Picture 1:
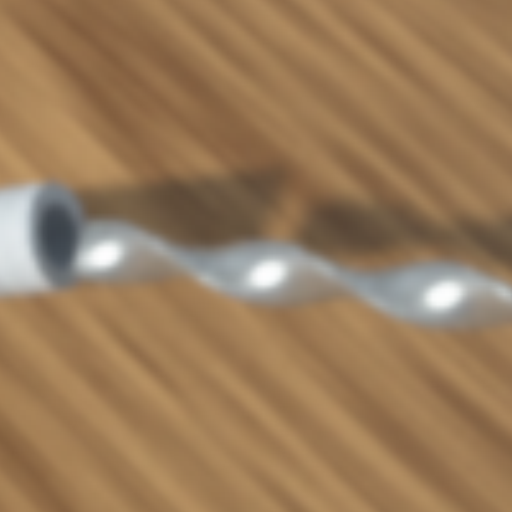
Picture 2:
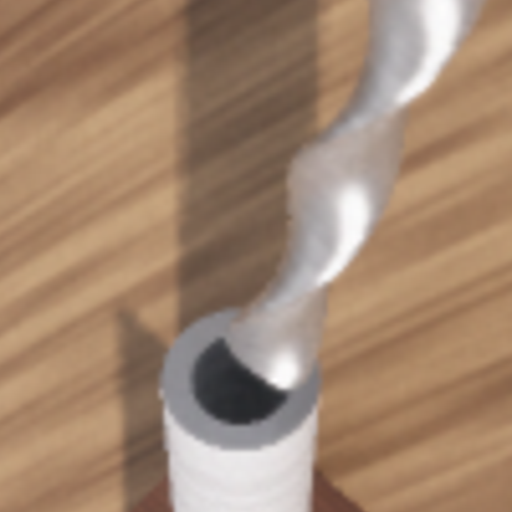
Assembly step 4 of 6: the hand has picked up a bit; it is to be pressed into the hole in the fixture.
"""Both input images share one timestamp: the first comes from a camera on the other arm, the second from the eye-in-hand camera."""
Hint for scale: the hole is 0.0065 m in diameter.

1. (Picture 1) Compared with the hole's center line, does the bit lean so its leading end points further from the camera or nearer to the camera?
nearer

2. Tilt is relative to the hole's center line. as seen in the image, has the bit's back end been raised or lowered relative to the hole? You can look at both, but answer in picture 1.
it's been lowered.

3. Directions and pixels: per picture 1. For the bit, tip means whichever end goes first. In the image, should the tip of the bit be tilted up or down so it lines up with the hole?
down
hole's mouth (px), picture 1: x=58, y=235
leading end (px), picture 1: x=84, y=248
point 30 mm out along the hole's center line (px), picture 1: x=357, y=199
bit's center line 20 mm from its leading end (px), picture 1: x=298, y=276
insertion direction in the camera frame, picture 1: [-0.74, 0.14, 0.66]
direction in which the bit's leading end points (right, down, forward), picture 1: [-0.86, -0.10, 0.50]
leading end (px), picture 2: x=264, y=359
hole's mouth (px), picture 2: x=241, y=378
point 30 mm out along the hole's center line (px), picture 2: x=245, y=114
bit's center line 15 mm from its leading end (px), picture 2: x=331, y=200
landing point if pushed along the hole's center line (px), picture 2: x=264, y=377
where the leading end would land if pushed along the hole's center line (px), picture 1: x=61, y=251

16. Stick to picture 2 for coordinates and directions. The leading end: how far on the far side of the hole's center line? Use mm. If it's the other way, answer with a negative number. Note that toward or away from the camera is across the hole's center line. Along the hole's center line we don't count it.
0.1

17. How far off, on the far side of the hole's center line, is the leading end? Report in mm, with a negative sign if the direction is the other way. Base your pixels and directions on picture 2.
0.1
